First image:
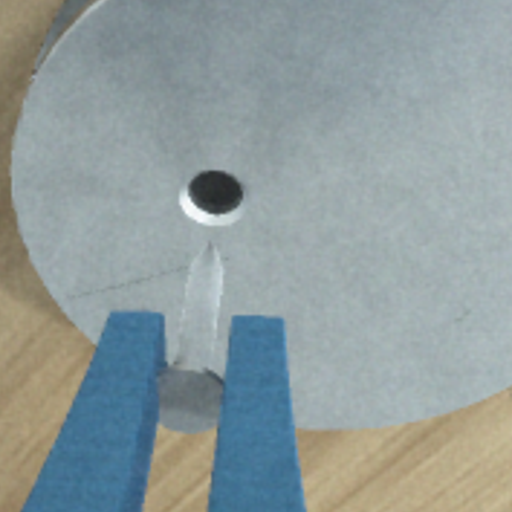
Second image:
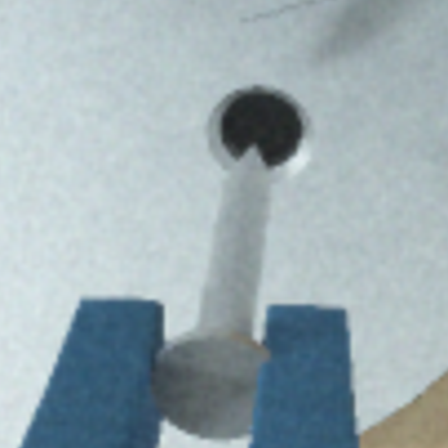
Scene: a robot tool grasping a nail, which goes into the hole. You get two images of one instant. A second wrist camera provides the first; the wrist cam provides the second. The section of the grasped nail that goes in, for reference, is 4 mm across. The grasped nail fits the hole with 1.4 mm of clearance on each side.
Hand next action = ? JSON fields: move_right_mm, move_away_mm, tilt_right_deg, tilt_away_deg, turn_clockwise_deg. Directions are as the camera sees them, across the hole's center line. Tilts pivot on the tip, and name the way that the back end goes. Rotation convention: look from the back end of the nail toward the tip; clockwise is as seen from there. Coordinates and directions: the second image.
{"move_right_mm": 0.3, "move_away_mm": 1.9, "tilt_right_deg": -1, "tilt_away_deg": -6, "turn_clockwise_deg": 0}
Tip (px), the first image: (210, 242)
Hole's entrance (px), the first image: (214, 198)
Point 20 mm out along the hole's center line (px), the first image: (199, 309)
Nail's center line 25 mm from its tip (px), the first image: (190, 375)
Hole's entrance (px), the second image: (260, 136)
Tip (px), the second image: (253, 148)
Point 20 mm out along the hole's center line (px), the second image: (237, 261)
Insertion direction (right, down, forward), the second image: [0.02, -0.56, 0.83]
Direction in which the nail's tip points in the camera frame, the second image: [0.03, -0.64, 0.77]
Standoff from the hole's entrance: 6.1 mm
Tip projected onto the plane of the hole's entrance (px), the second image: (260, 113)
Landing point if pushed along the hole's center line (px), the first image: (215, 210)

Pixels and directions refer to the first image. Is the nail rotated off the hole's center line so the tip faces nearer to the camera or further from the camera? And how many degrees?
Further, 6°
